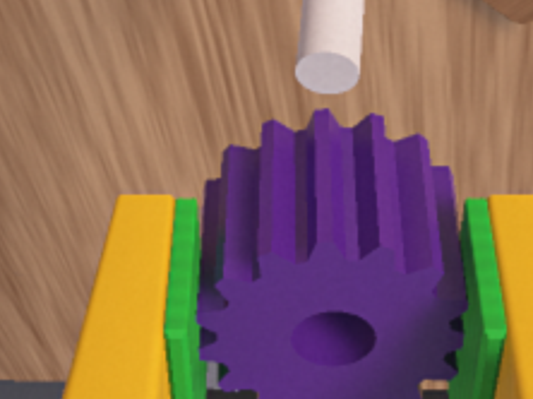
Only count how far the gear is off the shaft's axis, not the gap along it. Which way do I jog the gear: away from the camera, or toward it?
away
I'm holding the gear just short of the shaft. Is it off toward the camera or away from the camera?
It's off toward the camera.
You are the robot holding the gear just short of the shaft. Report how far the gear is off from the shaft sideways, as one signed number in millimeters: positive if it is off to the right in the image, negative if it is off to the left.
+1.1 mm
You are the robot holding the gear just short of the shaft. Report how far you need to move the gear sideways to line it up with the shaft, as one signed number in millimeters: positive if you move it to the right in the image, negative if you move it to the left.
-1.1 mm
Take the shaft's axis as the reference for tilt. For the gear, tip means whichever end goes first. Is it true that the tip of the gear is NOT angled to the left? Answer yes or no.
no
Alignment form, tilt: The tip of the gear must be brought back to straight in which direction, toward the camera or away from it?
The tip must be brought back 11° toward the camera.
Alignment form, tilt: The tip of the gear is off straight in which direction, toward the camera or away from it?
The tip is off straight by 11° away from the camera.
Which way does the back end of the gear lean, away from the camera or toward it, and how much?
Toward the camera, 11 degrees.
